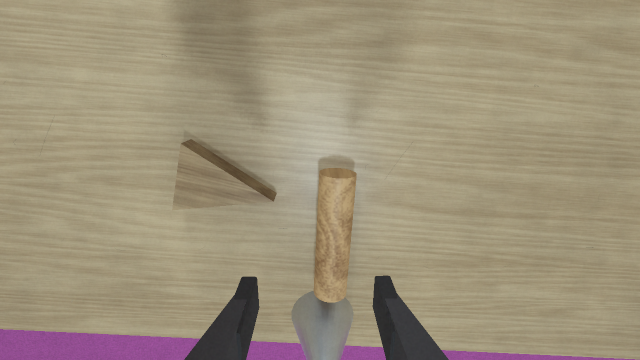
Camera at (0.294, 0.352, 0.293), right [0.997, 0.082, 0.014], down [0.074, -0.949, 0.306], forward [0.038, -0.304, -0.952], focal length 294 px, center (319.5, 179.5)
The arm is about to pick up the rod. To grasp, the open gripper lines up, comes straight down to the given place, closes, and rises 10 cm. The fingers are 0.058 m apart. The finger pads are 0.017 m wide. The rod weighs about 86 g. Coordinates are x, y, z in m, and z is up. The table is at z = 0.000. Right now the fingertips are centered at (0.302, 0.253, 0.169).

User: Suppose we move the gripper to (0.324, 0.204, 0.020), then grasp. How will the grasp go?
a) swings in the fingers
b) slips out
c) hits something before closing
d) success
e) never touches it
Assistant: d

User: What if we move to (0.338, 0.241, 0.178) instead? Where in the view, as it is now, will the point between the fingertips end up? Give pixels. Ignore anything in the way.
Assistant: (387, 330)

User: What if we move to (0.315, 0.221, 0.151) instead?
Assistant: (334, 318)

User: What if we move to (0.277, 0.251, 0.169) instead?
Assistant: (266, 293)
